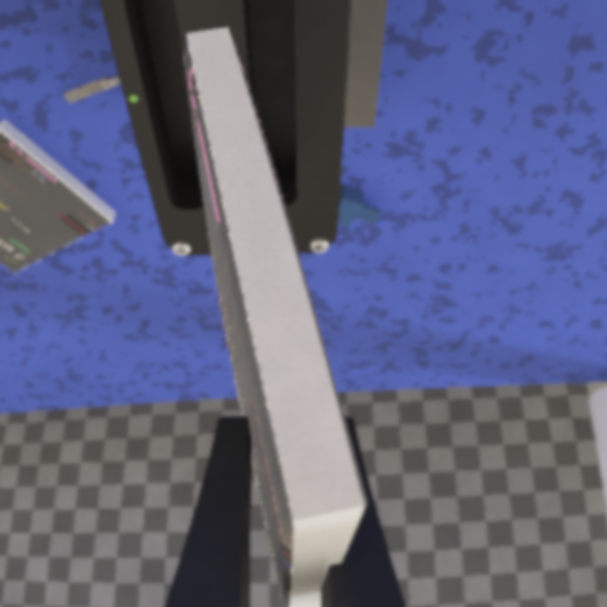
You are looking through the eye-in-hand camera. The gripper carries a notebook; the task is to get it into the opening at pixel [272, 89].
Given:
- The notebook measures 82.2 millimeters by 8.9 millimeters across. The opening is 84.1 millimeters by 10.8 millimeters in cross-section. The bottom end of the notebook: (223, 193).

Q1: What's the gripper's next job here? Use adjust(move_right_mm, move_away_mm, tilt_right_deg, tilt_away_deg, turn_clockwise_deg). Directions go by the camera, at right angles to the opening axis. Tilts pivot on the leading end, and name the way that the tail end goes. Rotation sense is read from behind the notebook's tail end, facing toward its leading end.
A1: adjust(9.4, -5.9, -12, 1, -1)

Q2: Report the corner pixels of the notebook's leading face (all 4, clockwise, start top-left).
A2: (187, 38), (228, 32), (248, 296), (222, 301)

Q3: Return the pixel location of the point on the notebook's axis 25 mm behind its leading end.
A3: (244, 285)

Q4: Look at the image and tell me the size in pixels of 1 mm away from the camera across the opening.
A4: 3.3

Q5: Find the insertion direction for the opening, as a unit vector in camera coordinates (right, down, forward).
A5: [0.00, -0.93, 0.37]

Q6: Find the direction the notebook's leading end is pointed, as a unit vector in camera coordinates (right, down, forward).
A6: [-0.21, -0.91, 0.35]

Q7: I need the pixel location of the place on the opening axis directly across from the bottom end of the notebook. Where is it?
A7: (270, 176)

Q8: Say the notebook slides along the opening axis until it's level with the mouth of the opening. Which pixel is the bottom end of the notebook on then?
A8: (231, 106)
